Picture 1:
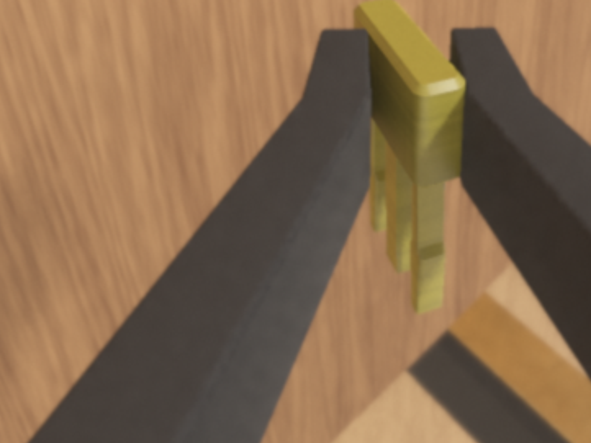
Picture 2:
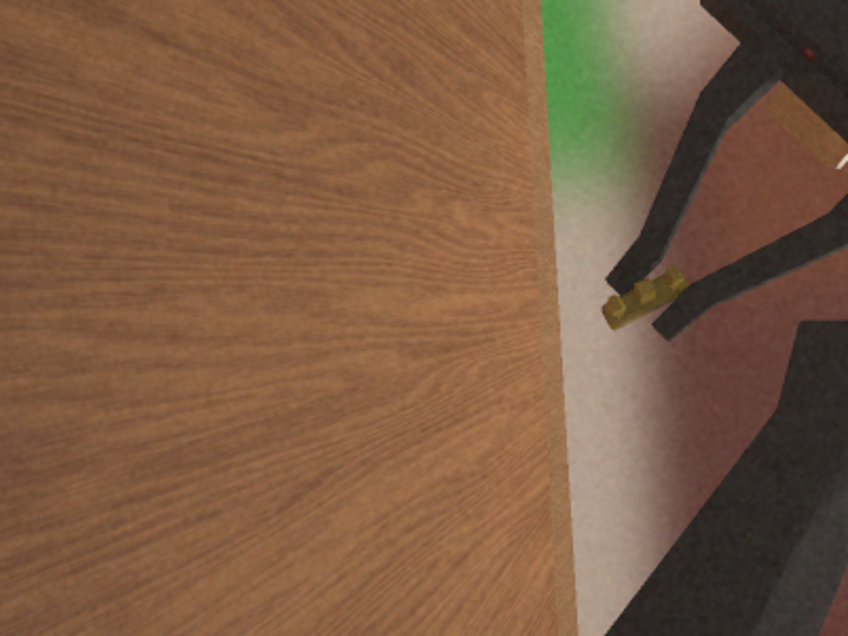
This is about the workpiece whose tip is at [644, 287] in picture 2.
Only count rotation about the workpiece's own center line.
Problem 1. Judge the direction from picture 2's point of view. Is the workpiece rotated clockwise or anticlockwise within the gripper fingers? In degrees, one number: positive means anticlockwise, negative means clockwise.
-18.9
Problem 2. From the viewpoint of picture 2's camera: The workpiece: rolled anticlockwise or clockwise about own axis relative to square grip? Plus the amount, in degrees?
18.9° clockwise
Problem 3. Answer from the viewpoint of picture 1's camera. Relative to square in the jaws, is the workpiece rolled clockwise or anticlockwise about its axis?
anticlockwise
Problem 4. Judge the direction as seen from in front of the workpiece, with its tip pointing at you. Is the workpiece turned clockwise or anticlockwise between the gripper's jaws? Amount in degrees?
18.9° clockwise
